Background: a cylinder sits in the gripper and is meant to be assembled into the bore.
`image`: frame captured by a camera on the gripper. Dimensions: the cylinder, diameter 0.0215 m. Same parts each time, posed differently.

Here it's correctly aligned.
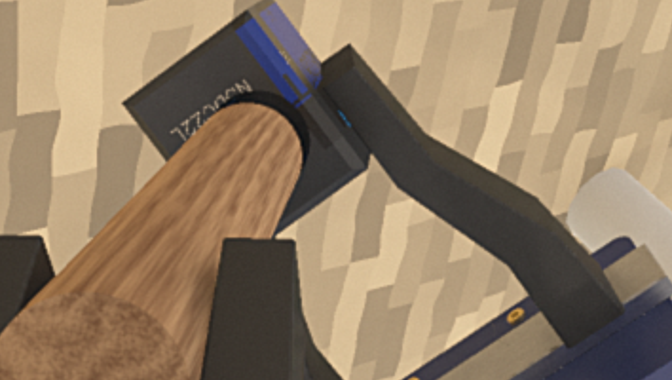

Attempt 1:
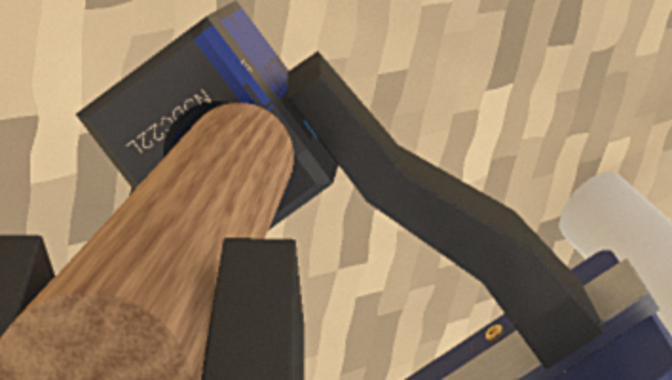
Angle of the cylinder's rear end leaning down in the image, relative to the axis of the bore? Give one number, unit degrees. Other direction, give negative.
0.0
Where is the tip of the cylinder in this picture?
[239, 156]
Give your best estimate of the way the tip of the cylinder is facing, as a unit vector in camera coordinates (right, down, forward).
[0.01, -0.10, 0.99]
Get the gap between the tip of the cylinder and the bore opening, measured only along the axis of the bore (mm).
3 mm

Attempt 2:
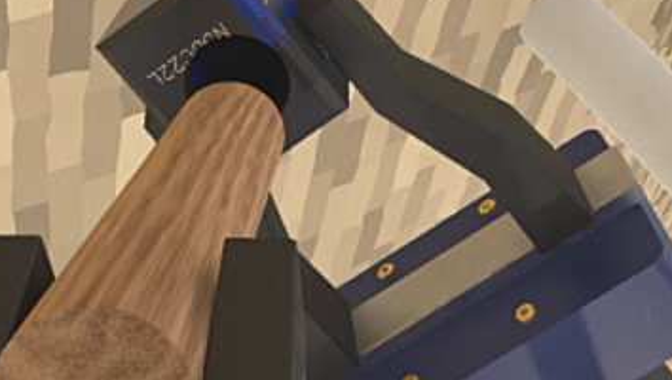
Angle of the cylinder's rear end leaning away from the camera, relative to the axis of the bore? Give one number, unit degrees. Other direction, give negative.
-8.2
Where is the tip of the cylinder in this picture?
[230, 135]
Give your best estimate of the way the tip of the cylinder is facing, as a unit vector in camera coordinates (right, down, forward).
[-0.01, -0.15, 0.99]
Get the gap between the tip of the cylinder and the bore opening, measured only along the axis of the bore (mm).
13 mm

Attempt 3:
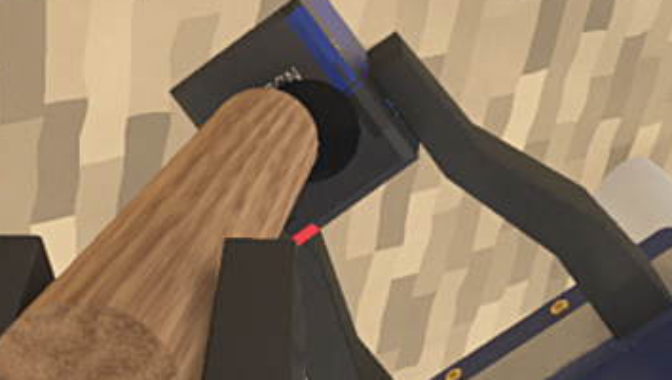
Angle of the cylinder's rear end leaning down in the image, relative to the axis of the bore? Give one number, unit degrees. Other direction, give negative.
1.5
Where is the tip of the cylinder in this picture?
[263, 141]
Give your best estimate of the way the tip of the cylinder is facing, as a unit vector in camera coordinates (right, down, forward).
[0.06, -0.14, 0.99]
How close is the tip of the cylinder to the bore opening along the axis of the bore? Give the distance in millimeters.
Hard to tell when looking along the axis: probably 0 to 25 mm. A side view would settle it.

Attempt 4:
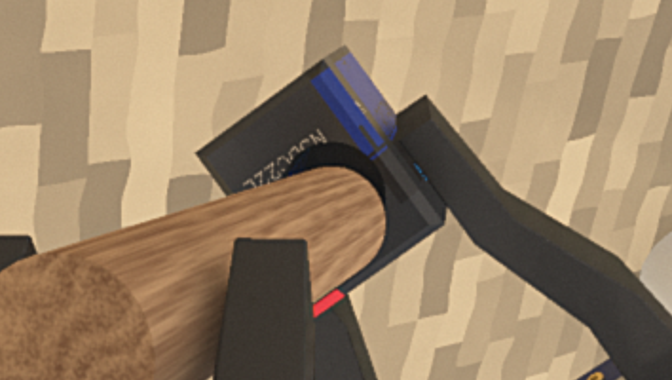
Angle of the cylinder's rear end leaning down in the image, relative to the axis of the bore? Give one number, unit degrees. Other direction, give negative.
-5.6
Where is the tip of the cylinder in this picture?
[332, 221]
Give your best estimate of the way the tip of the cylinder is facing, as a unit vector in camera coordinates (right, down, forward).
[0.20, 0.04, 0.98]
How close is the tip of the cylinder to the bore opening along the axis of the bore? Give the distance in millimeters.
Hard to tell when looking along the axis: probably 0 to 24 mm. A side view would settle it.

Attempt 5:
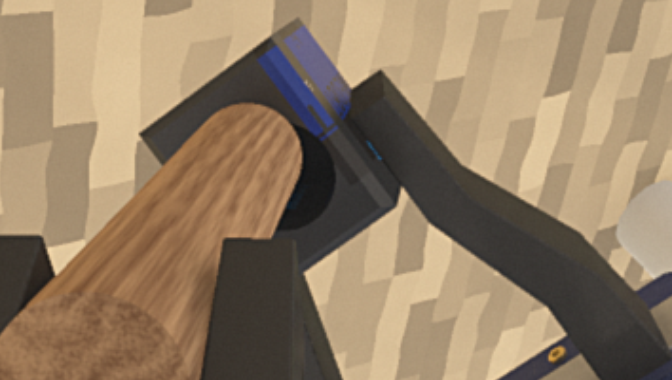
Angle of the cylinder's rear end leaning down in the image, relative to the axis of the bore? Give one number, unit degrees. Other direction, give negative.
-0.1
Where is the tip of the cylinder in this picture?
[247, 156]
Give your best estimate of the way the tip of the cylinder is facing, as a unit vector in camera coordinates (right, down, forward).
[0.02, -0.10, 0.99]
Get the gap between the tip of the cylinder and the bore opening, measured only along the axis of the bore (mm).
1 mm
